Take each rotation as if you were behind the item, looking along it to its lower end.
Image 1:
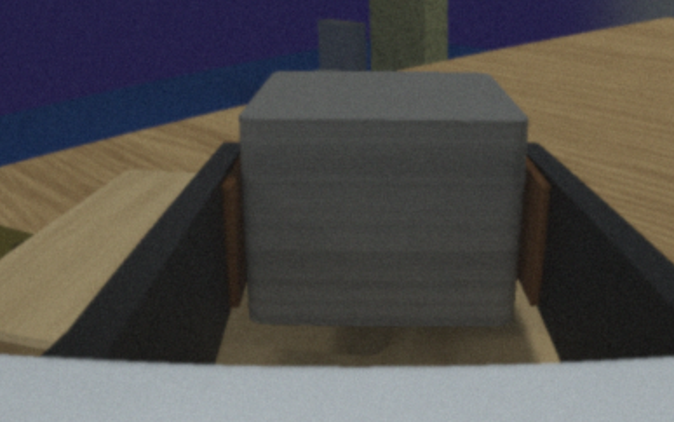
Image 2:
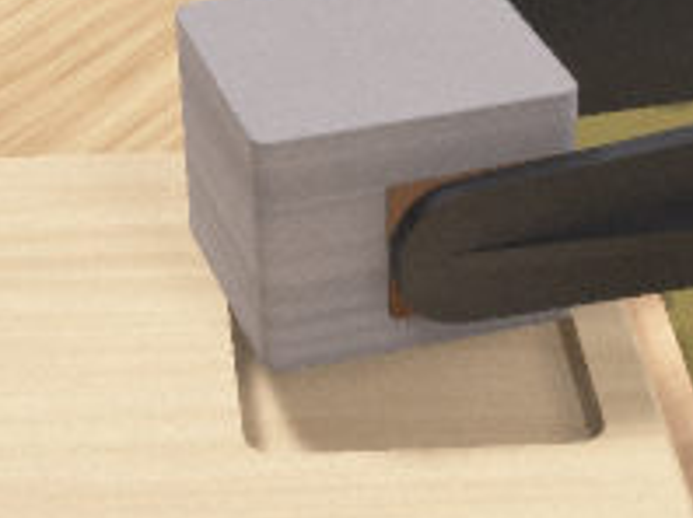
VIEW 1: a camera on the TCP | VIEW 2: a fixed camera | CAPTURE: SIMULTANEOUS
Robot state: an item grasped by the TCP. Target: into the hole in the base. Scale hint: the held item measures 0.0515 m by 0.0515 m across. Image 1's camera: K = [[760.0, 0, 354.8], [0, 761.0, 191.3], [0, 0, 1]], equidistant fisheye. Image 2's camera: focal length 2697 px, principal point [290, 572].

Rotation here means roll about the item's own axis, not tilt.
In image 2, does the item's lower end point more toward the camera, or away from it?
away

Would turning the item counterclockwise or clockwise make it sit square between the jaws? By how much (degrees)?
counterclockwise, 1°
